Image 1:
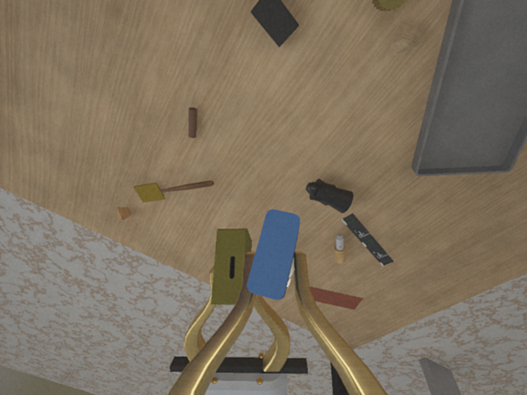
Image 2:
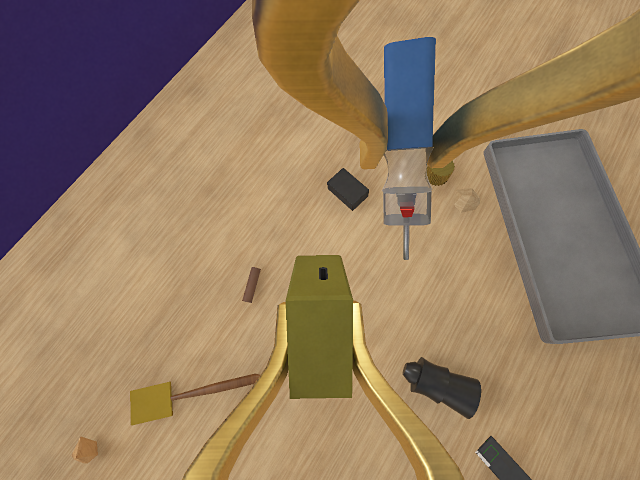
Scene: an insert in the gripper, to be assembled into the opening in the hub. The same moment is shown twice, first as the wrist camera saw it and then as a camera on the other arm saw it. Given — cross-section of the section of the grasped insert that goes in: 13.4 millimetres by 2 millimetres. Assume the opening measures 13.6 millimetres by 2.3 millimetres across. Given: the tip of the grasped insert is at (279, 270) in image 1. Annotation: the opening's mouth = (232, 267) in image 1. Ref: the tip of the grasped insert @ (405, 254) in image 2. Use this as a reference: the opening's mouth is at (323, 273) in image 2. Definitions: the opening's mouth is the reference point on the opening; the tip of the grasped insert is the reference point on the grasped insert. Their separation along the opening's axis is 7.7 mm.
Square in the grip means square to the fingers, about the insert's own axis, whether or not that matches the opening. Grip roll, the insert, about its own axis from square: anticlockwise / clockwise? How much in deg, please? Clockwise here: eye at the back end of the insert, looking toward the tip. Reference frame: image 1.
Clockwise, 15 degrees
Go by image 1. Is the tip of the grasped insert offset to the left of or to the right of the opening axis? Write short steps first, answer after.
Tip at (279, 270), opening at (232, 267)
Gap along the axis ≈ 7.7 mm
Pushed straight in, it lands at (279, 271)
Its miss has a component of 47.3 px to the right
Scale that way ≈ 1.54 px/mm
Offset = 47.3 / 1.54 = 30.7 mm
Answer: Right
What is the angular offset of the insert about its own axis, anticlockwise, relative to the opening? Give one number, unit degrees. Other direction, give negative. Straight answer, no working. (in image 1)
-15
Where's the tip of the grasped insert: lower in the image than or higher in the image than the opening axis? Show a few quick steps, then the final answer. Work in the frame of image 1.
Tip at (279, 270), opening at (232, 267)
Gap along the axis ≈ 7.7 mm
Pushed straight in, it lands at (279, 271)
Its miss has a component of 4.8 px toward the bottom of the picture
Scale that way ≈ 1.59 px/mm
Offset = 4.8 / 1.59 = 3.0 mm
Answer: Lower
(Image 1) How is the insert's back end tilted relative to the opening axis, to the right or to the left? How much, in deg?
Left, 3 degrees
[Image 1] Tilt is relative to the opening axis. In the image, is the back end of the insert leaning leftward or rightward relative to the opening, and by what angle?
Leftward, 3°
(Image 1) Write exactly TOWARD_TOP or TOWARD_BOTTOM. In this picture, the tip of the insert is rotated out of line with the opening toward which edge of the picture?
TOWARD_TOP
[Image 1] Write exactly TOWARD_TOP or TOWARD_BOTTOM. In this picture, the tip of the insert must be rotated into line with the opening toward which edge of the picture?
TOWARD_BOTTOM
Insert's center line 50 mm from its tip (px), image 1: (276, 257)
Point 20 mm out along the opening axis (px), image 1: (226, 262)
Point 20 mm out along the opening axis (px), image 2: (322, 222)
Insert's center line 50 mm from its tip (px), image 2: (407, 110)
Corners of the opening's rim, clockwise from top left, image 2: (320, 267), (325, 267), (326, 279), (320, 279)
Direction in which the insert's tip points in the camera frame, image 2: [0.06, 0.97, 0.25]
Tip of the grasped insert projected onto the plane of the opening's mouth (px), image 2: (404, 274)
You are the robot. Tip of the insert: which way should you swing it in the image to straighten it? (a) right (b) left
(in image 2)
b
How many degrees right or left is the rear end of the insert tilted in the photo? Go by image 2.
2° left.
